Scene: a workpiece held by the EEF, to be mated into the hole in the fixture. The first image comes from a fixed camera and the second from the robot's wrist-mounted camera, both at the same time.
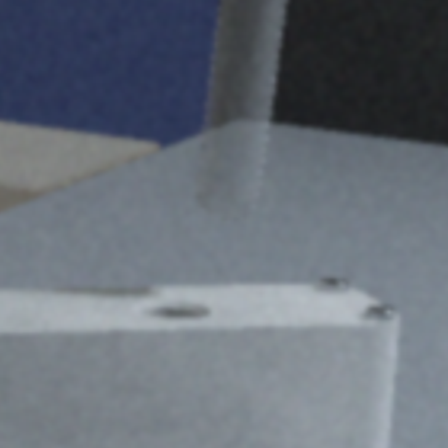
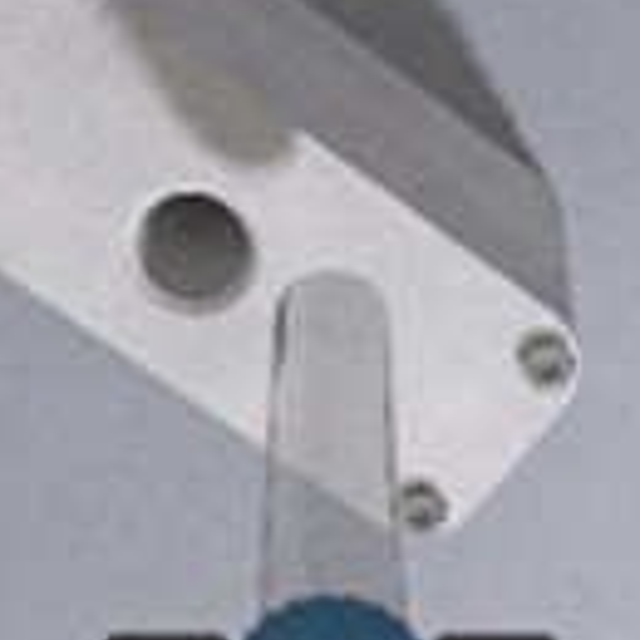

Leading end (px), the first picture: (223, 220)
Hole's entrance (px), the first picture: (172, 309)
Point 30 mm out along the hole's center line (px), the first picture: (180, 170)
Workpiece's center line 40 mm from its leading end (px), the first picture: (248, 36)
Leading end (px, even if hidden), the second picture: (331, 304)
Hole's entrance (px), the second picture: (191, 251)
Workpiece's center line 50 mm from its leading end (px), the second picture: (331, 521)
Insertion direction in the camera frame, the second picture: [0.05, -0.51, 0.86]
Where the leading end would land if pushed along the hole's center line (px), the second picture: (339, 253)
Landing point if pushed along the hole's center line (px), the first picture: (218, 296)

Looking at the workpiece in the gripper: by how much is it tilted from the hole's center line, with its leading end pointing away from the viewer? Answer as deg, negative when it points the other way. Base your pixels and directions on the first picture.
-1.2

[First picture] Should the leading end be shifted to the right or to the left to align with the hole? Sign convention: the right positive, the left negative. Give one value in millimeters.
-9.9

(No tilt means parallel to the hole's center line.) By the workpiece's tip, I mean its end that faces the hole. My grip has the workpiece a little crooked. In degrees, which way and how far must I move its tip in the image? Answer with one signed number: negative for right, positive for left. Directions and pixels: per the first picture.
-4.0°

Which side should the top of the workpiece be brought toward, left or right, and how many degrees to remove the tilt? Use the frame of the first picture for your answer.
Left, 4.0°

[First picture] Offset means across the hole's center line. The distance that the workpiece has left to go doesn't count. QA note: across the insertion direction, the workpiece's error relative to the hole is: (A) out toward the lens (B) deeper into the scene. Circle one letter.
B

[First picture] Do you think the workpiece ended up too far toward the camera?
No
